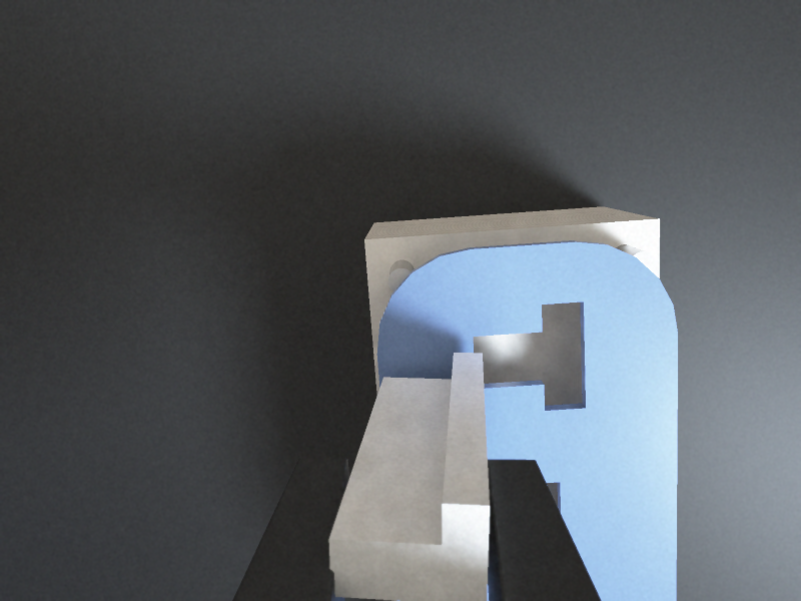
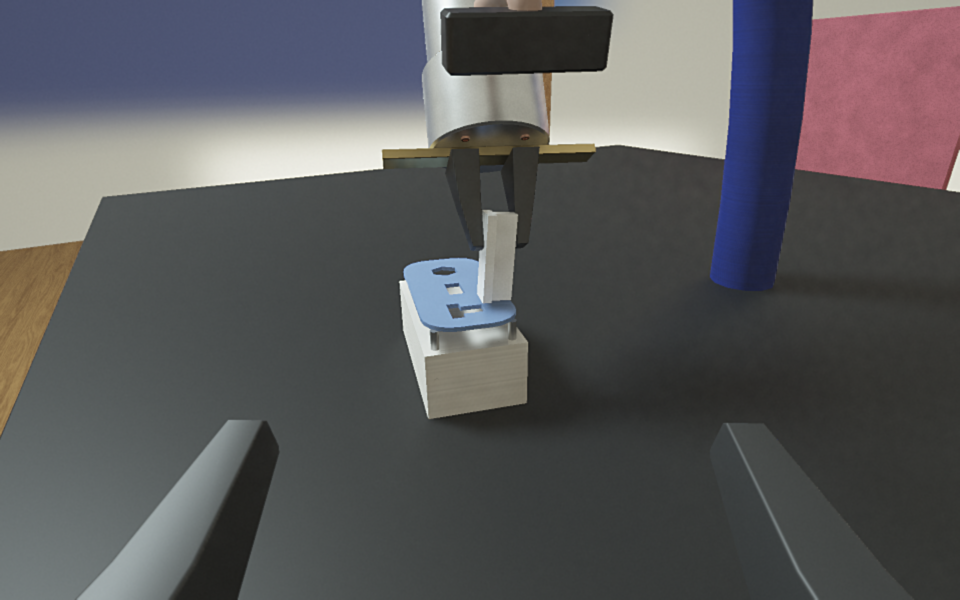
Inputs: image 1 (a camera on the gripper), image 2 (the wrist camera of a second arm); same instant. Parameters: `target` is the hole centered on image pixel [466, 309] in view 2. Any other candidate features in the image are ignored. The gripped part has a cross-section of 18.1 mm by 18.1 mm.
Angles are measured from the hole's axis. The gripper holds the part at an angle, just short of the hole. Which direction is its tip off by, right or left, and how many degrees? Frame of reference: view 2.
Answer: Left, 4 degrees
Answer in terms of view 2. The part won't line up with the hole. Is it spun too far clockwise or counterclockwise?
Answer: It's spun 4° too far clockwise.
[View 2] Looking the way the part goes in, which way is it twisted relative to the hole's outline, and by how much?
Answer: Clockwise, 4°
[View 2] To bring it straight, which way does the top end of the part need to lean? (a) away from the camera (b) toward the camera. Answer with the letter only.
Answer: b
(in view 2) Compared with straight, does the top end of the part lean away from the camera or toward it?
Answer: away
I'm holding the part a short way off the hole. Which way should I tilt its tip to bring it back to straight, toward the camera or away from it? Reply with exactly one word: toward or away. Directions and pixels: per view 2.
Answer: away
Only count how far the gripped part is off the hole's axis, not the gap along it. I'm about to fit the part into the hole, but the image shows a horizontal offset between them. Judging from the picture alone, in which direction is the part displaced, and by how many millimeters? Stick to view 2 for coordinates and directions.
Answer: Right, 16.8 mm.
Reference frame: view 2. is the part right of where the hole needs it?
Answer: yes
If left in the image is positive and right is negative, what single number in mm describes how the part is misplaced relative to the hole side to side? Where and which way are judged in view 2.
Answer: -16.8 mm
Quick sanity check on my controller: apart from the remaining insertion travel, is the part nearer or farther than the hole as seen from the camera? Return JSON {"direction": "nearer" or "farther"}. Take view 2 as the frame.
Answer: {"direction": "farther"}
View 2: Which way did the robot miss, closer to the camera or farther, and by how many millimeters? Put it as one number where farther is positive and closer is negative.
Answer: +9.8 mm
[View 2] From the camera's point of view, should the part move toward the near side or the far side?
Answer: Toward the near side.
